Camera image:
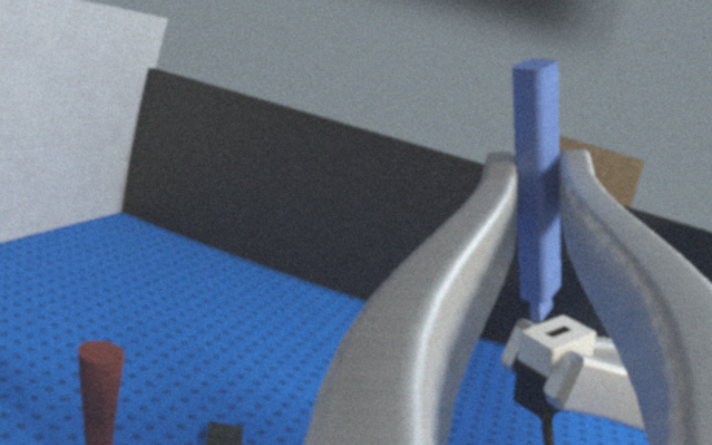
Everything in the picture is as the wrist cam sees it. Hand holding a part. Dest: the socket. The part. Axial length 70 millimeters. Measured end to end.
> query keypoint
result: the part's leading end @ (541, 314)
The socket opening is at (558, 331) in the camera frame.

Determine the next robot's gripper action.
Tilt the part's tail end 7.1 degrees right and 7.4 degrees farther from the camera, pivoting on its tip. Turn it 20.7 degrees clockwise, as seen from its tail end. Shift the part 5 mm right and 3 mm closer to the camera. Then guide it straight in.
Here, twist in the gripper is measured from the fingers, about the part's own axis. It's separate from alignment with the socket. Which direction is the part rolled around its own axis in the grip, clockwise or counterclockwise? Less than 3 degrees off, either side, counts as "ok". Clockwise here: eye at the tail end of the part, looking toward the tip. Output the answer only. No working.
clockwise
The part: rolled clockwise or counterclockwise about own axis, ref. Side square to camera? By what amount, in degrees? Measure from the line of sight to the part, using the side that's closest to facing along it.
24.7 degrees clockwise
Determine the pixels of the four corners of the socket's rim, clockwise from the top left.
(544, 333), (564, 325), (572, 329), (552, 338)
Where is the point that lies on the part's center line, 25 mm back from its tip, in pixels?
(539, 234)
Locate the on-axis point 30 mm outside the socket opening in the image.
(572, 230)
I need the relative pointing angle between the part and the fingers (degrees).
90.0
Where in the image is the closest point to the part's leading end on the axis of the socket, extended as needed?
(560, 321)
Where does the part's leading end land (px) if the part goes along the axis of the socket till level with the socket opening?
(540, 323)
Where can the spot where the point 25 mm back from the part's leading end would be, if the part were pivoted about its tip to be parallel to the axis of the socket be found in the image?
(551, 230)
